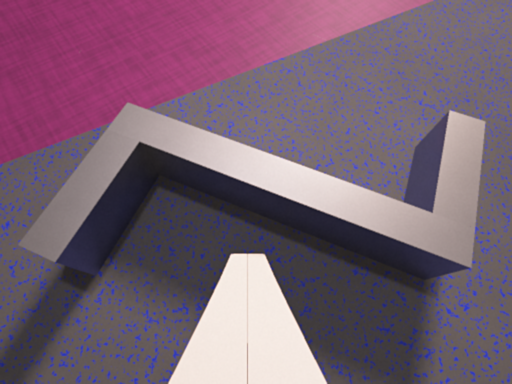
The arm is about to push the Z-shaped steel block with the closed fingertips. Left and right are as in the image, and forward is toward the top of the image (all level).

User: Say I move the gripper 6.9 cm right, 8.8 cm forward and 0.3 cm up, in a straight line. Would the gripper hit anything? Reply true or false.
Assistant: true

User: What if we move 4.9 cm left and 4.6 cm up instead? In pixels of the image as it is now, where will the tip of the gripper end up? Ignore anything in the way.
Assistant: [63, 224]

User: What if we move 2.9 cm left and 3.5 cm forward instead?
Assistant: [184, 183]

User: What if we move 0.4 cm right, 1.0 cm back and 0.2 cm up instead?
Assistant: [257, 284]

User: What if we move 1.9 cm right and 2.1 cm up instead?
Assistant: [302, 247]
